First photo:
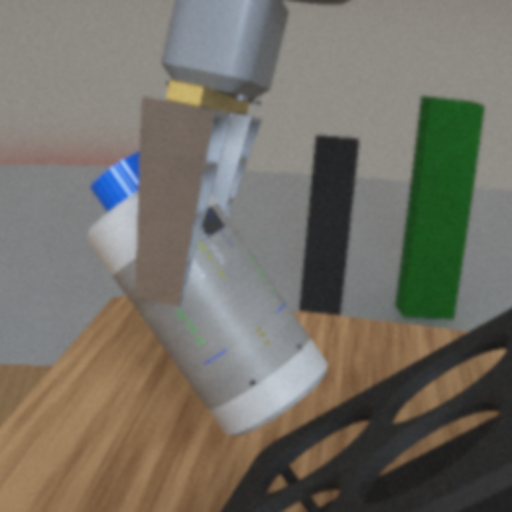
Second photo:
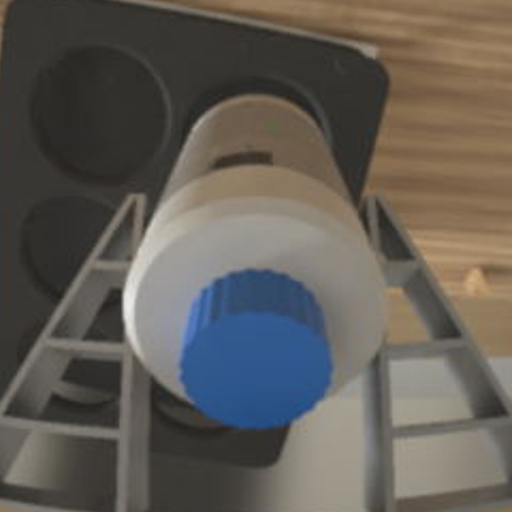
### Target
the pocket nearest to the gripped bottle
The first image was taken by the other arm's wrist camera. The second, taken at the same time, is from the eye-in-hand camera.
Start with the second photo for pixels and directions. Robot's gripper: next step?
It's lined up and straight, so guide it straight in.
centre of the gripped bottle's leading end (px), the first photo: (279, 402)
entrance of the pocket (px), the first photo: (312, 448)
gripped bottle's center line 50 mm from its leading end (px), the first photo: (194, 281)
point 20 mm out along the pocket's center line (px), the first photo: (279, 402)
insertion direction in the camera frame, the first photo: [0.56, 0.80, 0.21]
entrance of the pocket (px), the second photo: (255, 147)
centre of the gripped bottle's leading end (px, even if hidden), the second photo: (255, 164)
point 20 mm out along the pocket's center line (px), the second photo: (255, 165)
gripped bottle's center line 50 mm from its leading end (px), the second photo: (255, 236)
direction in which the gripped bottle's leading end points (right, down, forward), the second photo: [0.00, -0.24, 0.97]
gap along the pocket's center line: 20.0 mm
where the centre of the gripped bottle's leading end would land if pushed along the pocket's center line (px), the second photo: (255, 146)
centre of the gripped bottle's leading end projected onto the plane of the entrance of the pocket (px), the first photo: (311, 449)
